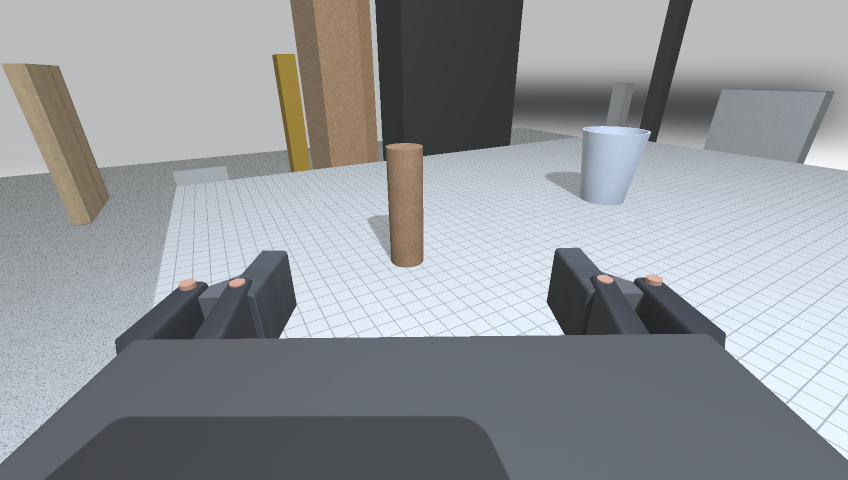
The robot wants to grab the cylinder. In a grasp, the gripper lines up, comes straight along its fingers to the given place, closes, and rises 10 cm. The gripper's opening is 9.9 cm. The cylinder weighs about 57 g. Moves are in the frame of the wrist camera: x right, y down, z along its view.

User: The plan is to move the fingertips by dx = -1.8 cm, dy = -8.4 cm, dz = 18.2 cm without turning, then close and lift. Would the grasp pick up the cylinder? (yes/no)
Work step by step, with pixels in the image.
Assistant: Open fingertips: [347, 162] and [458, 161]
Their height above the table: 9.9 cm
Way in: clear.
The fingers overlap it by 1.3 cm from their tips.
Width at the pads: 3.1 cm
Once gripped, the pads press on it about 15° from head-on.
Weight: about 57 g
Center of mass: [405, 206]
The pads can hold that.
Answer: yes
